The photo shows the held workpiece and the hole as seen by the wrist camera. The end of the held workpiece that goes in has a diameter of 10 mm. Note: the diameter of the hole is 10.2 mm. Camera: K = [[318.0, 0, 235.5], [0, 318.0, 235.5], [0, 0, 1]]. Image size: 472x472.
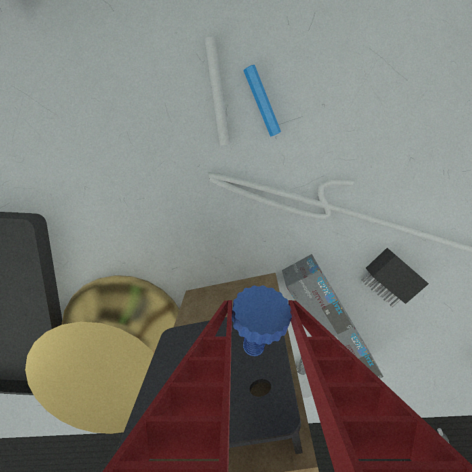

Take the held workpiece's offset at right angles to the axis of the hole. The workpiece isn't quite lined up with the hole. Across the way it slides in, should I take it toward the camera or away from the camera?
toward
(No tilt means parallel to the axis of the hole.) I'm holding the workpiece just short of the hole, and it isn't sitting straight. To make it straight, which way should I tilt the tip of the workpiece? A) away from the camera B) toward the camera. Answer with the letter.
B
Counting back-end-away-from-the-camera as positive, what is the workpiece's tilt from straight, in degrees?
-25 degrees
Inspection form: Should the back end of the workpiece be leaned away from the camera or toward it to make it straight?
The back end should be leaned 25° away from the camera.
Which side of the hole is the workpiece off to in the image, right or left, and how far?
Right, 1.8 mm
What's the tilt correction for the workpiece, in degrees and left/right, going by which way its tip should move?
14° right
